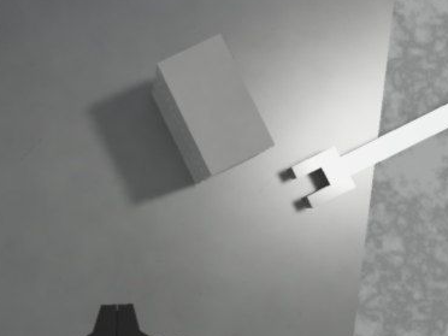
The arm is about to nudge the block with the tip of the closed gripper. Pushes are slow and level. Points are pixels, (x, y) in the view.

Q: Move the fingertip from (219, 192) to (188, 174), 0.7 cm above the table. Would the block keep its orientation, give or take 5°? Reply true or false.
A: false
